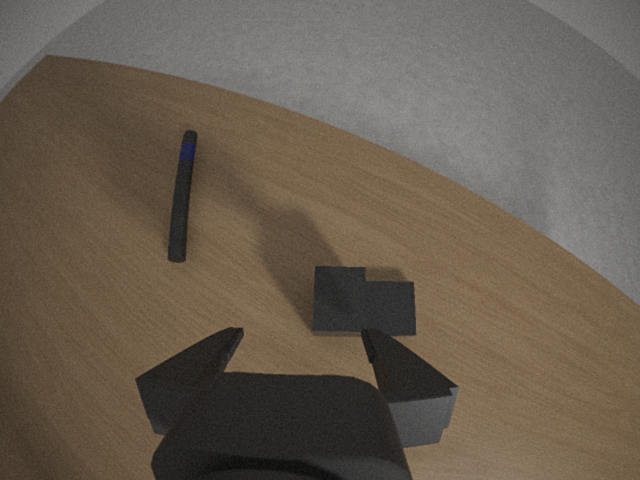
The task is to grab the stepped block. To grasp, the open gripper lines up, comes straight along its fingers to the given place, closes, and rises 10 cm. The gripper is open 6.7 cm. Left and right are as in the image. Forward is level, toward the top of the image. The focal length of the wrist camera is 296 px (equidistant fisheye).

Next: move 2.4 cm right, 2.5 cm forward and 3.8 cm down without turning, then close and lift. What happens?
It's held firmly, and lifts cleanly.

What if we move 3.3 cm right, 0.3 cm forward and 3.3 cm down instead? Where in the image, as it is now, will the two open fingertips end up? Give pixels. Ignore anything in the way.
(303, 333) and (400, 330)

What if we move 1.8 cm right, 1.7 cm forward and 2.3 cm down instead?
(280, 309) and (382, 308)
